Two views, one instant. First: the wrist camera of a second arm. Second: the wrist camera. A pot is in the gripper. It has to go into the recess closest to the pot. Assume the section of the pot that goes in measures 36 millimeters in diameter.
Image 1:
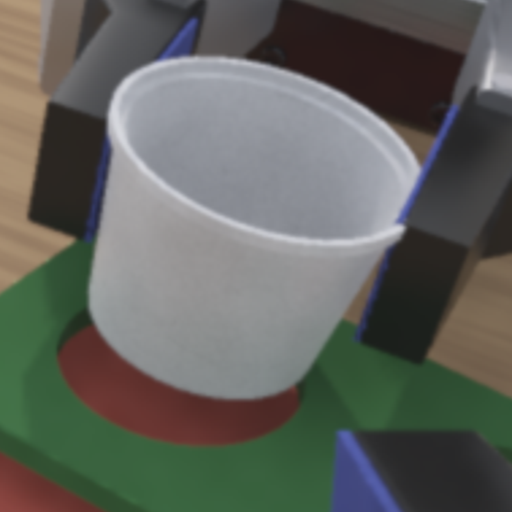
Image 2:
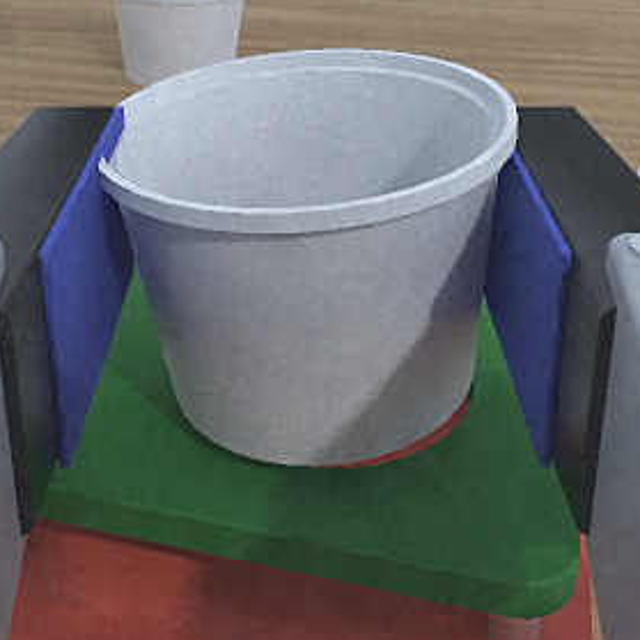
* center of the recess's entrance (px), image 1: (181, 364)
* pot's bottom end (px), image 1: (201, 319)
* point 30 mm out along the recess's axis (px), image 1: (217, 198)
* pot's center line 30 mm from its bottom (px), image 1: (263, 159)
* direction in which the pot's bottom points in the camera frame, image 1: [-0.21, 0.71, 0.68]
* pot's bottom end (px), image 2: (323, 362)
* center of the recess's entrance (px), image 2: (322, 365)
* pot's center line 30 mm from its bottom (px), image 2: (304, 135)
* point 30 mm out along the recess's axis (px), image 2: (336, 151)
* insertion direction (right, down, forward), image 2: [-0.05, 0.93, 0.37]
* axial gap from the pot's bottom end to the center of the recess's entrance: 5 mm
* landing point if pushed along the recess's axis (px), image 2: (321, 394)
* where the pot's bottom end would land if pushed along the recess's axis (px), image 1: (196, 343)
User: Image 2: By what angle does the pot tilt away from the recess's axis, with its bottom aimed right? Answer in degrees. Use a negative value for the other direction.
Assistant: +7
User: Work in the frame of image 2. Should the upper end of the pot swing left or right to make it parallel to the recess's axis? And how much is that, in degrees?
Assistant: right, 7°
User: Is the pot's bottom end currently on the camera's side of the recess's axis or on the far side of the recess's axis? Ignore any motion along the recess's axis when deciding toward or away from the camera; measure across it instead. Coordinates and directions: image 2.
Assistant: camera's side
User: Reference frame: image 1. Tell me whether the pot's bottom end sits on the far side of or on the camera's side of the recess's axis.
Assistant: far side
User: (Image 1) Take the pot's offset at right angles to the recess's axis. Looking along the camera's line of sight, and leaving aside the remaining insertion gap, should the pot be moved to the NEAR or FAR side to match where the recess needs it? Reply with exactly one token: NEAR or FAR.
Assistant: NEAR
